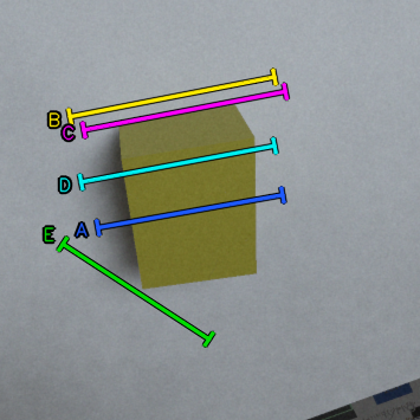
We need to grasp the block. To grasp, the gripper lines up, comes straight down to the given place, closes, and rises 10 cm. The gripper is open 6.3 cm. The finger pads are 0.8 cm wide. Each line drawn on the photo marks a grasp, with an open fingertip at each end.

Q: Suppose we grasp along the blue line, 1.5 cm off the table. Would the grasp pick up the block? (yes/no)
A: yes
